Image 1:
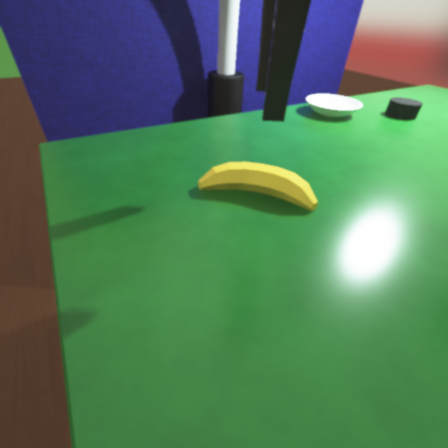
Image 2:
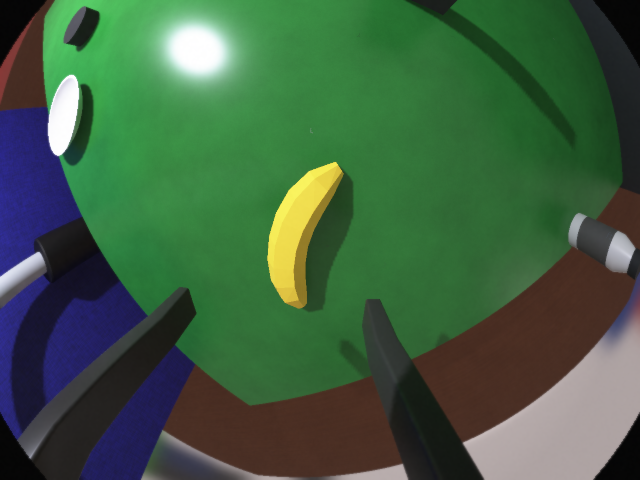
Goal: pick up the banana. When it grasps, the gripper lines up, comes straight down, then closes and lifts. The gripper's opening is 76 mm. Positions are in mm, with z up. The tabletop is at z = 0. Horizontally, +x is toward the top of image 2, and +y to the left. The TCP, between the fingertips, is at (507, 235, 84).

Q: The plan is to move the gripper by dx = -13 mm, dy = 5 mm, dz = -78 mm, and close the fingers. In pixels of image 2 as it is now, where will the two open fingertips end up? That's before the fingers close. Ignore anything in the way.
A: (240, 255) and (340, 258)

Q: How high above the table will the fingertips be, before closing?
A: 6 mm

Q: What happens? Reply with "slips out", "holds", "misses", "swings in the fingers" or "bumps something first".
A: holds

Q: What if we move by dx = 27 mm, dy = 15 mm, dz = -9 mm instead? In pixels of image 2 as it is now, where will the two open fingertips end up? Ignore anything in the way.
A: (164, 239) and (328, 243)

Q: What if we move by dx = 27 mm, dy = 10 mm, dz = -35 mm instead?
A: (198, 222) and (337, 223)

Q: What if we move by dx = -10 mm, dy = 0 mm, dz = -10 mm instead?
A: (207, 305) and (358, 315)

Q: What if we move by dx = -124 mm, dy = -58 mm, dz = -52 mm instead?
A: (321, 376) and (401, 373)

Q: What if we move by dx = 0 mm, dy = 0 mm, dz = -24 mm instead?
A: (213, 276) and (357, 282)

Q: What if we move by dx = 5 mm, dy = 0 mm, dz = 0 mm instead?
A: (190, 293) and (364, 304)

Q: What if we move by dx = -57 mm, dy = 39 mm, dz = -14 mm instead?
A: (181, 348) and (286, 366)

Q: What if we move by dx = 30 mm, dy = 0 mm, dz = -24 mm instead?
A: (203, 223) and (361, 225)
